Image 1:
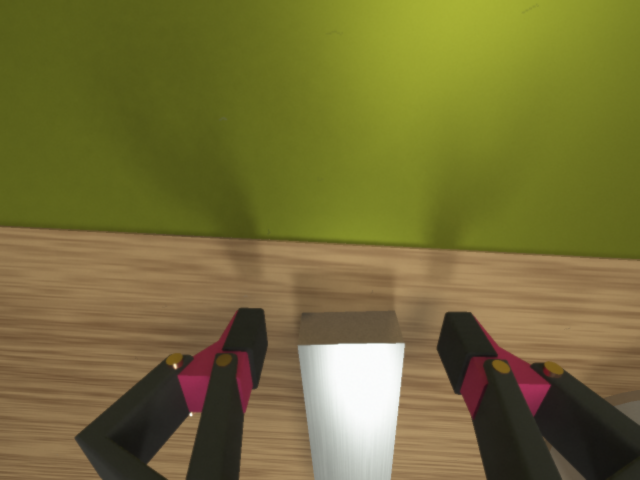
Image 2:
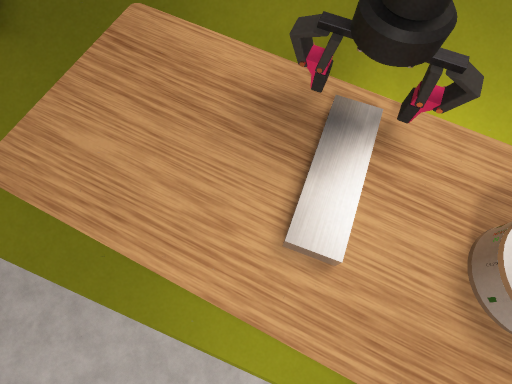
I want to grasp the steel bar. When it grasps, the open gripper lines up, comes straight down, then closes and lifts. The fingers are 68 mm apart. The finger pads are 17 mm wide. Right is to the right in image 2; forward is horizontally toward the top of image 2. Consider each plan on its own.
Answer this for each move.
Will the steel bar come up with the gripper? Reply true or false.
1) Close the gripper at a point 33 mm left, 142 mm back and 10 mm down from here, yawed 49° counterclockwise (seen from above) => false
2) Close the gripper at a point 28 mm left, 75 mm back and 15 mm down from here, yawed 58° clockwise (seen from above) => false
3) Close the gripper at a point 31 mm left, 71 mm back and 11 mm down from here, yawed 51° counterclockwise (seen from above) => false
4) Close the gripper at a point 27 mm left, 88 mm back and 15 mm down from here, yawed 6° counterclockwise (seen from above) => true
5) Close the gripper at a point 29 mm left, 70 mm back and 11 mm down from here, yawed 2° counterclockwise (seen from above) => true
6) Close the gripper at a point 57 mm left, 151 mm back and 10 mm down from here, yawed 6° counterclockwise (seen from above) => false
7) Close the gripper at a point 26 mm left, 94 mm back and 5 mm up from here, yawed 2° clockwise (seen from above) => false
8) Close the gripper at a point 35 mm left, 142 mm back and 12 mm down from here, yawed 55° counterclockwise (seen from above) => false
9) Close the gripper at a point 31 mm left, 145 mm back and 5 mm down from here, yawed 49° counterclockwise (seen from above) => false
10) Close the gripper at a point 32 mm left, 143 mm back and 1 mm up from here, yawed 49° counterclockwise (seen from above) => false
